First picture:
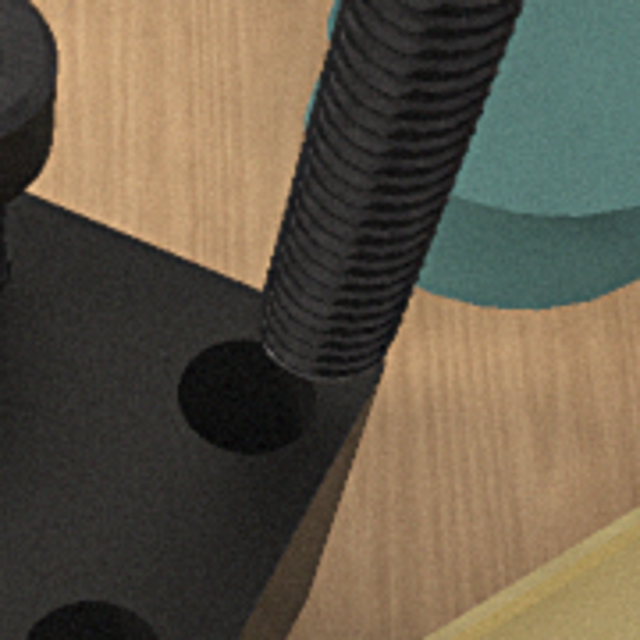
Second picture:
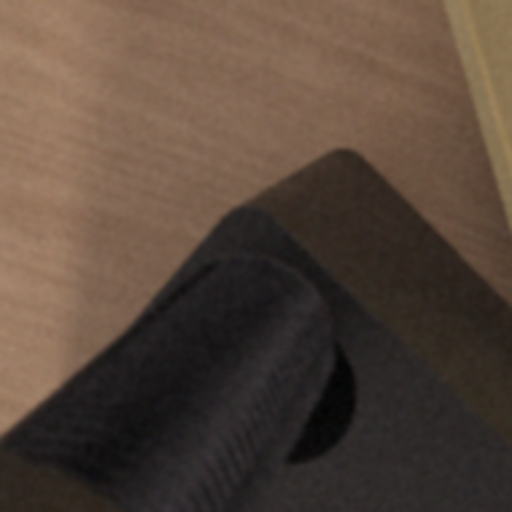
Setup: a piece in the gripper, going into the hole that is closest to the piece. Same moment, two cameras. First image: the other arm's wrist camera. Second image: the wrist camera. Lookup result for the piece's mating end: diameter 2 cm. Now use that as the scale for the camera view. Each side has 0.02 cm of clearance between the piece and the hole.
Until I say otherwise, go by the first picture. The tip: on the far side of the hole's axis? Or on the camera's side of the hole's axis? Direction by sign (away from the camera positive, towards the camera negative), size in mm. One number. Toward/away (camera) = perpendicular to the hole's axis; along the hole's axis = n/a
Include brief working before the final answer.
The first picture: tip at (324, 328), hole at (246, 396)
The second picture: tip at (253, 336), hole at (278, 389)
Let g be the gap along the axis, d the offset away from the first picture's camera, and s the offset to the right in the first picture
s ≈ 8.4 mm
In the first picture it looks 11.2 mm out along the axis: 0.6 g + 0.8 d - 0.02 s = 11.2
In the second picture it looks -6.0 mm across the axis (right is positive): -0.99 d - 0.17 s = -6.0
Solving: g = 12.8 mm, d = 4.6 mm
=> 4.6
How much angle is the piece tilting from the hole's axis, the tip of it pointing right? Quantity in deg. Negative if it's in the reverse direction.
-2
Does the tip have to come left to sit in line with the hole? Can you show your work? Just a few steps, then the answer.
Tip at (324, 328), hole at (246, 396)
Gap along the axis ≈ 12.8 mm
Pushed straight in, it lands at (309, 383)
Its miss has a component of 57.4 px right
Scale that way ≈ 6.81 px/mm
Offset = 57.4 / 6.81 = 8.4 mm
=> yes
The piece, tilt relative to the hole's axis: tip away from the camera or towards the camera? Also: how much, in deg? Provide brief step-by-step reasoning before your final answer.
If it were straight, the piece would be seen about 39° from end-on
It's seen about 37° from end-on
Its back end leans 39 - 37 = 2° towards the camera, so its tip points away from the camera
=> away, 2°
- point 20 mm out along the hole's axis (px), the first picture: (266, 308)
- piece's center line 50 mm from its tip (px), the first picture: (406, 76)
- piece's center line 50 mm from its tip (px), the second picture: (148, 467)
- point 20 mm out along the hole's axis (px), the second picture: (242, 433)
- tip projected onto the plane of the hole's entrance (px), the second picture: (276, 314)
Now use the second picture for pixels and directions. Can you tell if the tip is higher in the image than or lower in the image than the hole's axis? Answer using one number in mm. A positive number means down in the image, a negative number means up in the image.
-9.6
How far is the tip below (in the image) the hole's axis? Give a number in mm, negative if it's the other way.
-9.6
